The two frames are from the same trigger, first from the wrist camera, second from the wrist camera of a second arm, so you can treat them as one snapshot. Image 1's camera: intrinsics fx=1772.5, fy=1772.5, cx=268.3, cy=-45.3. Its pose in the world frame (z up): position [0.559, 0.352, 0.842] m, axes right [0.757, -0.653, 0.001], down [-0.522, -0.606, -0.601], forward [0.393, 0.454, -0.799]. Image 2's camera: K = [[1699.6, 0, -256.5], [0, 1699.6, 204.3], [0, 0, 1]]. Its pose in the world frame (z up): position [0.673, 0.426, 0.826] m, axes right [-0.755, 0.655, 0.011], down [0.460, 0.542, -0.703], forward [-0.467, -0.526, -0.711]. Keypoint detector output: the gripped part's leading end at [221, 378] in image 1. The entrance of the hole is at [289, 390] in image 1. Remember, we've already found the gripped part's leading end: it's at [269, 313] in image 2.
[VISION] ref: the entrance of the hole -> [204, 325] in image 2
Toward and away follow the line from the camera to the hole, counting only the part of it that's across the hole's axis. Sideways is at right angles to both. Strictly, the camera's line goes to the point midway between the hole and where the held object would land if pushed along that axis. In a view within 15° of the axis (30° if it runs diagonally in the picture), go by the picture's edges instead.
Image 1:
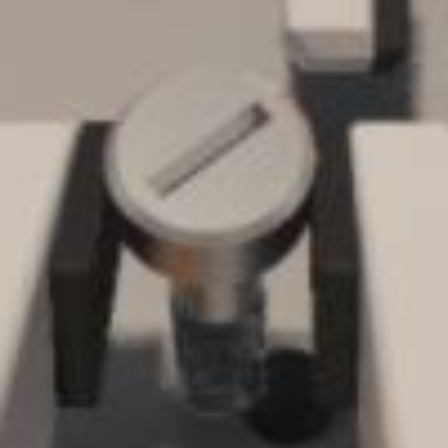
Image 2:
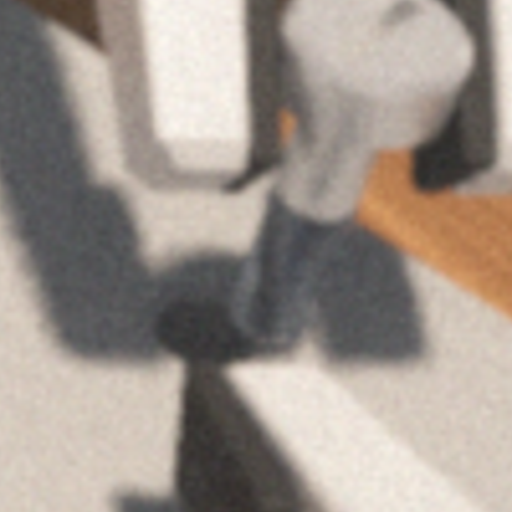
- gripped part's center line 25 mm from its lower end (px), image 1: [211, 177]
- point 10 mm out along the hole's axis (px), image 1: [290, 325]
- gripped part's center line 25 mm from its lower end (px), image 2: [365, 63]
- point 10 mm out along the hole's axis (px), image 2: [233, 232]
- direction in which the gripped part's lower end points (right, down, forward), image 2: [-0.01, 0.68, 0.74]
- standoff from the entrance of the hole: 2 mm
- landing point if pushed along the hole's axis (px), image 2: [265, 326]
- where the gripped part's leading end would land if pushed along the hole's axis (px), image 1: [221, 388]
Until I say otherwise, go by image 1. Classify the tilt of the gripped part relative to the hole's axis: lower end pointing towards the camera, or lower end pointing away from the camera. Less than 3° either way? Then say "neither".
neither
